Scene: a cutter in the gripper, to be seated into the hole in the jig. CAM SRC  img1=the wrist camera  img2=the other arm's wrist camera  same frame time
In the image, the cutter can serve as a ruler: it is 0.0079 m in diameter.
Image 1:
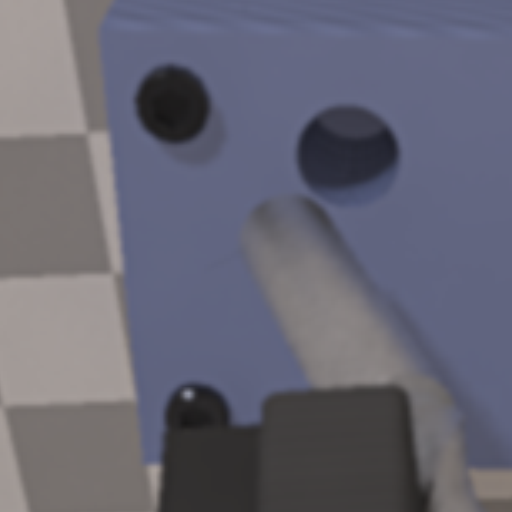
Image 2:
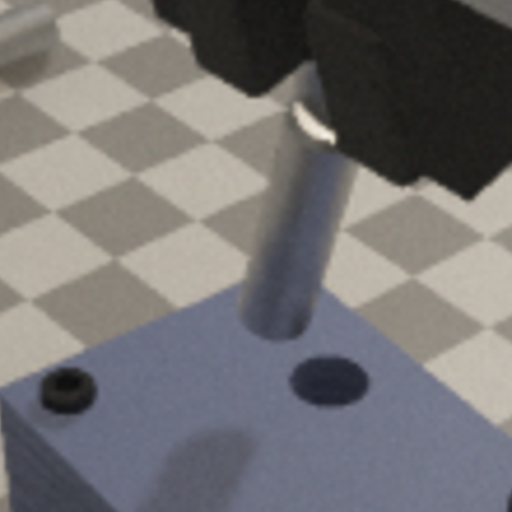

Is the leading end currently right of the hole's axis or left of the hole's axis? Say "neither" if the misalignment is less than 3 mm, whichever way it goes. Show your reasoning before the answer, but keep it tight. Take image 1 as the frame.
Leading end at (284, 237), hole at (348, 157)
Gap along the axis ≈ 7.6 mm
Pushed straight in, it lands at (290, 202)
Its miss has a component of 51.7 px left
Scale that way ≈ 12.13 px/mm
Offset = 51.7 / 12.13 = 4.3 mm
Final answer: left

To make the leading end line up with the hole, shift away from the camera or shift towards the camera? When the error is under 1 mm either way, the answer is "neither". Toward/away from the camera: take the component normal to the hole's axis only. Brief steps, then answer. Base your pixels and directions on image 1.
Image 1: leading end at (284, 237), hole at (348, 157)
Image 2: leading end at (273, 314), hole at (329, 381)
Let g be the gap along the axis, d the offset away from image 1's camera, and s the offset to the right in image 1
s ≈ -4.3 mm
In image 1 it looks 6.7 mm out along the axis: 0.34 g + 0.94 d + 0.04 s = 6.7
In image 2 it looks 6.7 mm out along the axis: 0.77 g - 0.33 d - 0.55 s = 6.7
Solving: g = 7.6 mm, d = 4.6 mm
Final answer: towards

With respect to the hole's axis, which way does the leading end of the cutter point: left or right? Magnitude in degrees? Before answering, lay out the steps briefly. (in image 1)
Leading end at (284, 237)
30 mm back along its center line: (399, 425)
If it were straight, that would be at (254, 415)
The difference has a component of 145.1 px right
At about 15.15 px/mm, that's 145.1 / 15.15 = 9.6 mm
Its back end leans asin(9.6 / 30) = 19° that way, so its leading end points left
Final answer: left, 19 deg
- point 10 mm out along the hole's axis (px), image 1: (343, 202)
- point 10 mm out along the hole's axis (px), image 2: (332, 306)
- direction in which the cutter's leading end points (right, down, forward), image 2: [-0.19, 0.47, 0.86]
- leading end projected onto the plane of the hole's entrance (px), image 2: (272, 371)
